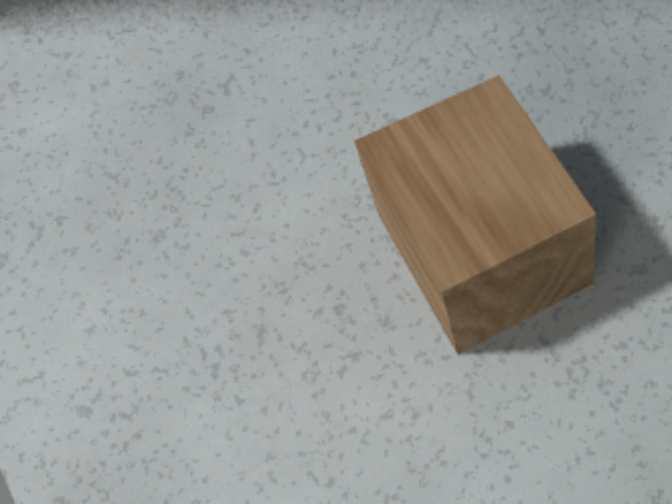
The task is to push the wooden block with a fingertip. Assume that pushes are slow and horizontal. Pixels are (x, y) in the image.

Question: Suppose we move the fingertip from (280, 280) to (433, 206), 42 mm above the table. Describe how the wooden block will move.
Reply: It slides along with almost no turn.
